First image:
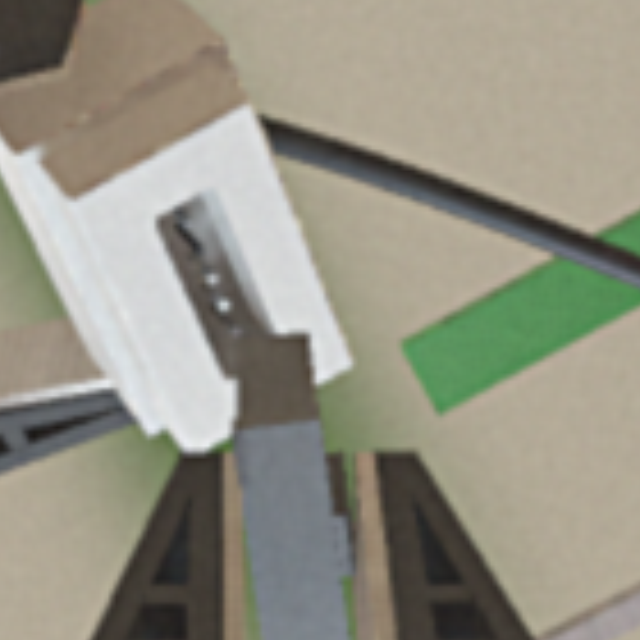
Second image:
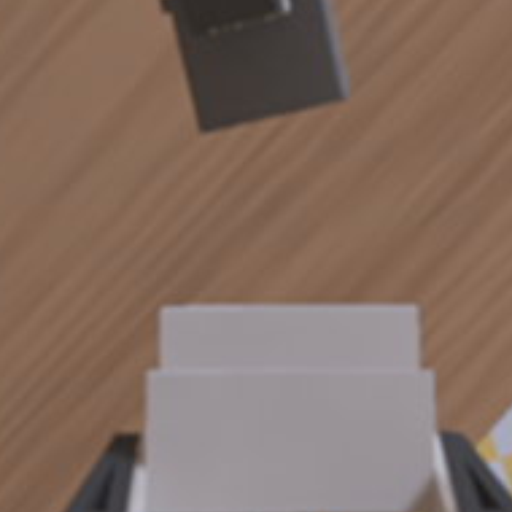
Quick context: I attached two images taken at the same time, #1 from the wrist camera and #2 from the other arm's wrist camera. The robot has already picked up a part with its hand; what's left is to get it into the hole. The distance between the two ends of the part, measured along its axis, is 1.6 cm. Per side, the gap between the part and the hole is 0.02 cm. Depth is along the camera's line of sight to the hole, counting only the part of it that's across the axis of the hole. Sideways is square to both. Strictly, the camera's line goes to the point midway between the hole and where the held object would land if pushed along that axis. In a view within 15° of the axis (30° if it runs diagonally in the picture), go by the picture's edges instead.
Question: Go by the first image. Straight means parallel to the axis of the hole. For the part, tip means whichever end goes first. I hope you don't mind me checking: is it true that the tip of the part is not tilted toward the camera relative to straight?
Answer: Yes

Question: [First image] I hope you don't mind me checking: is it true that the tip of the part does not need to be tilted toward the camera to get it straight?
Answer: No

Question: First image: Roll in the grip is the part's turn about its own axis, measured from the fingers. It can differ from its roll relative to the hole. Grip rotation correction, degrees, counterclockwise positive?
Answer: -7°

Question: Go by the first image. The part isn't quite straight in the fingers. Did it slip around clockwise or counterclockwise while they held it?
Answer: It slipped around counterclockwise, 7 degrees.

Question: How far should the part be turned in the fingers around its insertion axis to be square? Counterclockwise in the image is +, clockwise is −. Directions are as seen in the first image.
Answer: -7°

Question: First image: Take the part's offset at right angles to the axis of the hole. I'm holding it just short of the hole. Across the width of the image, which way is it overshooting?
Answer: To the left.

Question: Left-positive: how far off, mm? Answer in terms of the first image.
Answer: 3.8 mm

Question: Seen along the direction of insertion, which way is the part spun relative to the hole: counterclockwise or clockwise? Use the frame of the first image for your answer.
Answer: It's spun clockwise.

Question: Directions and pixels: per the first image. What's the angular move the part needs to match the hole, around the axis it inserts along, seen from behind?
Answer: 14 degrees counterclockwise

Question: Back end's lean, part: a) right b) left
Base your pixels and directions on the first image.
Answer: b
